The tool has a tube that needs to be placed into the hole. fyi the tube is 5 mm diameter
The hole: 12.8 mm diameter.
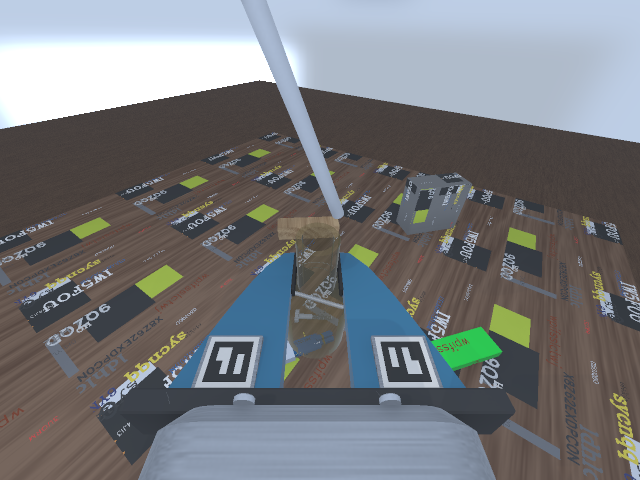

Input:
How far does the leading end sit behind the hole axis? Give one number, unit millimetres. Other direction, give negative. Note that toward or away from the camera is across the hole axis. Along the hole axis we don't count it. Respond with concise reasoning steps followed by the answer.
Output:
Leading end at (338, 214), hole at (318, 238)
Gap along the axis ≈ 2.8 mm
Pushed straight in, it lands at (337, 219)
Its miss has a component of 20.7 px away from the viewer
Scale that way ≈ 1.75 px/mm
Offset = 20.7 / 1.75 = 11.8 mm
So: 11.8

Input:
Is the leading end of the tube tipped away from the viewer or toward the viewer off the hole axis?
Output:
Away

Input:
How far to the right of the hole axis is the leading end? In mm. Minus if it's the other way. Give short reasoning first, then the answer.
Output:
Leading end at (338, 214), hole at (318, 238)
Gap along the axis ≈ 2.8 mm
Pushed straight in, it lands at (337, 219)
Its miss has a component of 18.0 px to the right
Scale that way ≈ 2.47 px/mm
Offset = 18.0 / 2.47 = 7.3 mm
So: 7.3

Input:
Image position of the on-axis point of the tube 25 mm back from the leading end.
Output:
(319, 167)

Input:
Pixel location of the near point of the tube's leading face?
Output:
(338, 218)

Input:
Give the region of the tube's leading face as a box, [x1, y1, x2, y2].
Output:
[332, 209, 344, 219]

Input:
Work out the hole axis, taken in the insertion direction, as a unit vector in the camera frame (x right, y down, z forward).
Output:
[-0.02, 0.68, 0.73]

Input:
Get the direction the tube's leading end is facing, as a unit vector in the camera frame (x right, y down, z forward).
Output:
[0.31, 0.58, 0.76]
